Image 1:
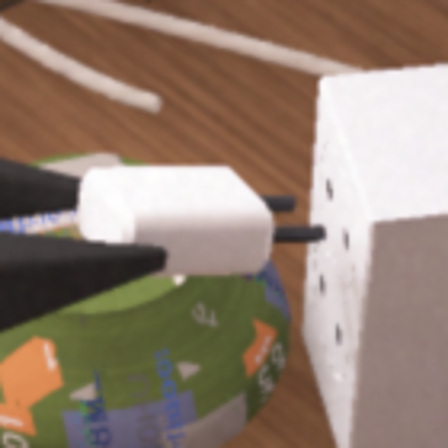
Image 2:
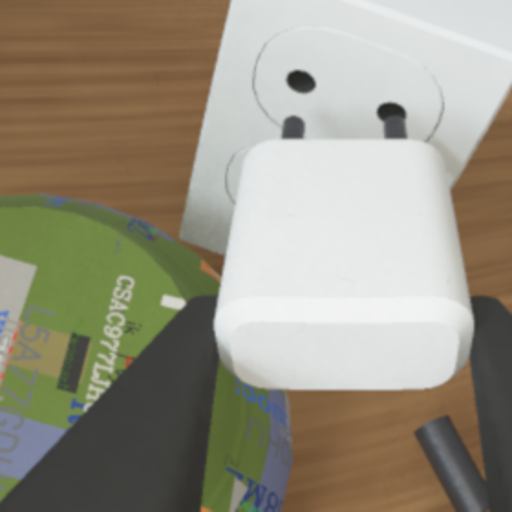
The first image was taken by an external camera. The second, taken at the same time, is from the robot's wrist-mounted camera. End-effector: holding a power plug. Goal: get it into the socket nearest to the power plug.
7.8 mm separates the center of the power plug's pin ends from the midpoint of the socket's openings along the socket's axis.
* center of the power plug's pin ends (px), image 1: (308, 218)
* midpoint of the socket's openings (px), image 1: (337, 214)
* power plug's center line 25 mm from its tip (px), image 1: (218, 220)
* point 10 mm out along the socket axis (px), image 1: (299, 218)
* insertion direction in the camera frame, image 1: [0.98, -0.12, 0.18]
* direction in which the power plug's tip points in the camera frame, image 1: [0.90, -0.05, 0.42]
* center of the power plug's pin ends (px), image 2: (344, 123)
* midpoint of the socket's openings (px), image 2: (346, 97)
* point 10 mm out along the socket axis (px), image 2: (336, 132)
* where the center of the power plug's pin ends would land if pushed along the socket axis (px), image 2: (351, 97)
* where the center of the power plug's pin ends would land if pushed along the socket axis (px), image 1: (338, 214)
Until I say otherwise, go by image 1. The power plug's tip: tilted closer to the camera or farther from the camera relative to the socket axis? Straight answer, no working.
farther
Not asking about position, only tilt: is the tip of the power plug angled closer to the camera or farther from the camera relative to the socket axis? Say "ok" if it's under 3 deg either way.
farther
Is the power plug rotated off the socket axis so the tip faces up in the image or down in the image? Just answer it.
down
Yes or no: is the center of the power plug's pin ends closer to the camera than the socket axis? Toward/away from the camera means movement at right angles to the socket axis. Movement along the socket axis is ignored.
yes
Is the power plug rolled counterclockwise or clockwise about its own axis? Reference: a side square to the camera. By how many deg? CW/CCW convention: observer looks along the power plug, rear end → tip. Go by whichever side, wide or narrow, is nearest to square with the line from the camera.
24 deg clockwise
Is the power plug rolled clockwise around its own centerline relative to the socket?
no
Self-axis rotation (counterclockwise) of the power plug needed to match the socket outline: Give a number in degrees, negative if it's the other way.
-17
